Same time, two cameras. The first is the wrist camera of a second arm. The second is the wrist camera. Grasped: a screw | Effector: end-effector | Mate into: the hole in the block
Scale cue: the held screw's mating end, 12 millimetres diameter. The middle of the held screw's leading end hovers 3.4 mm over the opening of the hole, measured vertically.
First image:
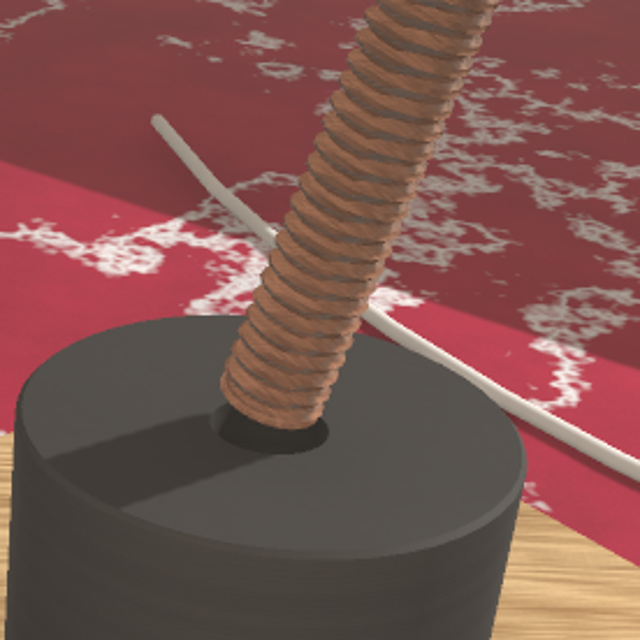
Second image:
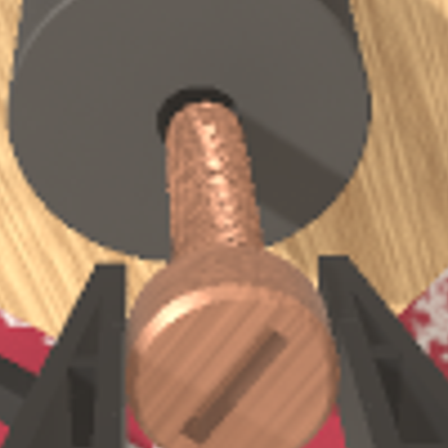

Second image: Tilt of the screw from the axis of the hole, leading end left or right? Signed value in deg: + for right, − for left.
-1
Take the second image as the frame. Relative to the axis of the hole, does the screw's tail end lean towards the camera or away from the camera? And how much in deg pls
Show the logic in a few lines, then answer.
Leading end at (204,136)
50 mm back along its center line: (220,273)
If it were straight, that would be at (217,353)
The difference has a component of 72.6 px towards the camera
At about 6.13 px/mm, that's 72.6 / 6.13 = 11.8 mm
Its tail end leans asin(11.8 / 50) = 14° that way, so its leading end points away from the camera
Answer: 14° towards
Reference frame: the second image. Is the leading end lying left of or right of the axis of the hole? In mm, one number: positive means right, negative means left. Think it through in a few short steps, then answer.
Leading end at (204,136), hole at (199,122)
Gap along the axis ≈ 3.4 mm
Pushed straight in, it lands at (204,124)
Its miss has a component of 4.8 px right
Scale that way ≈ 6.44 px/mm
Offset = 4.8 / 6.44 = 0.7 mm
Answer: 0.7
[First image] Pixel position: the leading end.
(268,400)
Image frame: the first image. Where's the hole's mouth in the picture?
(269,425)
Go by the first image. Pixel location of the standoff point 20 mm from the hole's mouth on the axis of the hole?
(291,256)
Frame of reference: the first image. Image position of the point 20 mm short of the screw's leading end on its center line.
(334,241)
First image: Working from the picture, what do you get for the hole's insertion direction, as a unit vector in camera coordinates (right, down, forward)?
[-0.08, 0.83, 0.55]
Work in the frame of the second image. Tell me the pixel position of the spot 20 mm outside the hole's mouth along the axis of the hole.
(203,197)
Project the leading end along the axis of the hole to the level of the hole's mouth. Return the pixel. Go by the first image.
(264,428)
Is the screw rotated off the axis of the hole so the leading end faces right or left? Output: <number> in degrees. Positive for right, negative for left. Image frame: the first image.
-14
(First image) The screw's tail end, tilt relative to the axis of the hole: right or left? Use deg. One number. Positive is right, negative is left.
14
